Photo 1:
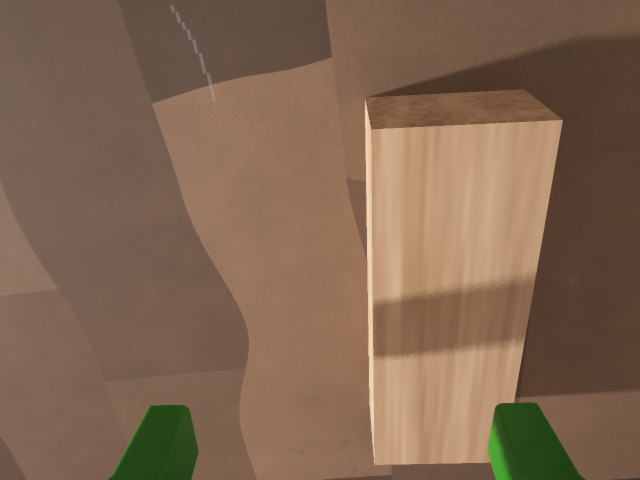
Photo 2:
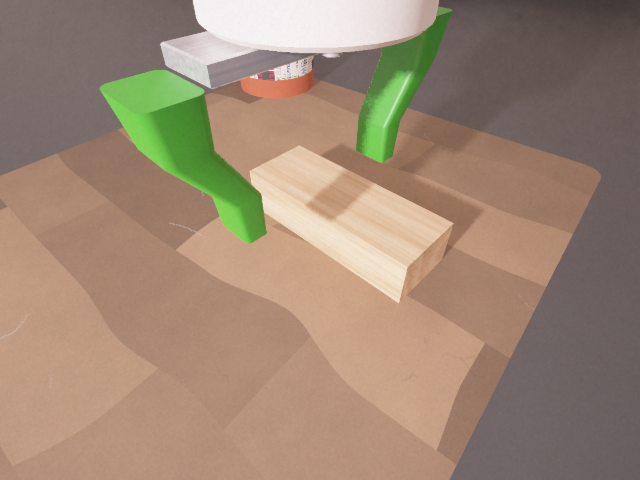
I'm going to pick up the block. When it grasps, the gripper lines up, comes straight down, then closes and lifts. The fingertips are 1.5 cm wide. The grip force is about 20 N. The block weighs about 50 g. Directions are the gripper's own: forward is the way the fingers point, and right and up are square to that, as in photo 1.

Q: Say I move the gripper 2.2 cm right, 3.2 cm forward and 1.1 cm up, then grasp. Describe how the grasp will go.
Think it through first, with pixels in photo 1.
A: Open fingertips: (302, 298) and (553, 295)
Their height above the table: 1.5 cm
Way in: clear.
The fingers overlap it by 0.9 cm from their tips.
Width at the pads: 3.6 cm
Once gripped, the pads press on it head-on.
Weight: about 50 g
Center of mass: (441, 298), 0.3 cm horizontally from the middle of where it's gripped
The pads can hold that.
Answer: It's held firmly, and lifts cleanly.

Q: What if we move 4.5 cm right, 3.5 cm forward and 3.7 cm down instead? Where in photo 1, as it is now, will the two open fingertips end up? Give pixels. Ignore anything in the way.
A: (388, 421) and (597, 420)

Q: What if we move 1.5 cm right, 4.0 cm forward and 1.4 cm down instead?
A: (285, 353) and (502, 351)

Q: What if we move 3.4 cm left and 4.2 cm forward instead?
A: (106, 312) and (326, 309)

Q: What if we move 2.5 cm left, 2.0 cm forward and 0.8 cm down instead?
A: (121, 390) and (365, 388)

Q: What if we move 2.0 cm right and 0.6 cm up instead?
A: (288, 409) and (597, 407)
